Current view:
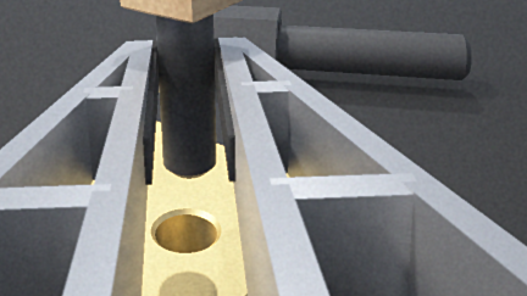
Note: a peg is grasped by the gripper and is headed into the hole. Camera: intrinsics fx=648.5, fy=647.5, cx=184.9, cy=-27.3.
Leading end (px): [190, 168]
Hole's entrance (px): [186, 229]
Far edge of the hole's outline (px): [185, 210]
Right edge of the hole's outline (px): [217, 229]
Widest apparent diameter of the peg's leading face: 36 px
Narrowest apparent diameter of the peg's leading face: 20 px
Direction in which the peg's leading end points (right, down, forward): [0.03, 0.97, 0.25]
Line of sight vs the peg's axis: 58°
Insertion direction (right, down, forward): [0.02, 0.97, 0.25]
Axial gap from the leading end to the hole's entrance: 15.0 mm
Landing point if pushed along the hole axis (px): [191, 241]
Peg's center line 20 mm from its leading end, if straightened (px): [188, 64]
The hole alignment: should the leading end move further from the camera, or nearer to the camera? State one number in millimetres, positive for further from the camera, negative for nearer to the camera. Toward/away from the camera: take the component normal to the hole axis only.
3.3
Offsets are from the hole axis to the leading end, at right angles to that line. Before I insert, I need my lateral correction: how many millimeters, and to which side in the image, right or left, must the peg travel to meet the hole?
0.9 mm, left
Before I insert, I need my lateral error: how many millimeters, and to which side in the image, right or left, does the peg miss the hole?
0.9 mm, right
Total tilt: 1°
